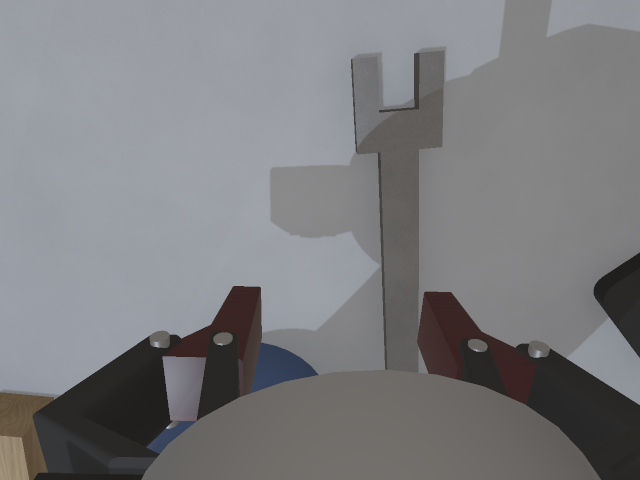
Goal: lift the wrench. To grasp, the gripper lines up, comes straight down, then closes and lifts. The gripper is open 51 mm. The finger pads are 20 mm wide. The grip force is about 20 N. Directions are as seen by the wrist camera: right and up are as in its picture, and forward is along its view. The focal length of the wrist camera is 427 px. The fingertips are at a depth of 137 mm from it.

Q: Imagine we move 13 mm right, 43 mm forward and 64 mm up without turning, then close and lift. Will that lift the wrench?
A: No
